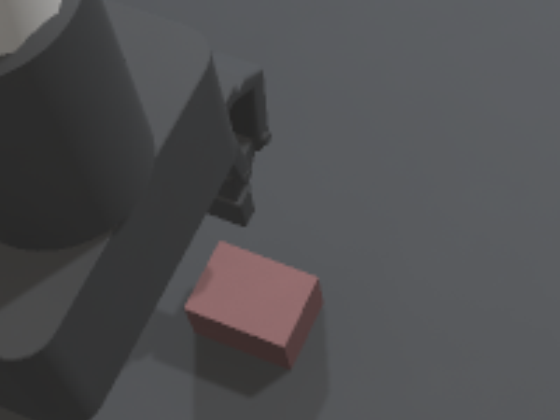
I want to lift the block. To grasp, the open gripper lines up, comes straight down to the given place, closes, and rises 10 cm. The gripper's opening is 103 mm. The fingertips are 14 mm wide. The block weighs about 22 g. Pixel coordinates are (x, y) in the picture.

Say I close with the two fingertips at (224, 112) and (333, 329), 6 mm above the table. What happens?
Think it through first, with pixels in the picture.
Way in: clear.
The fingers overlap it by 16 mm from their tips.
They only catch its edge, so the first finger pushes it aside.
Answer: A finger catches its edge, and pushes it aside.
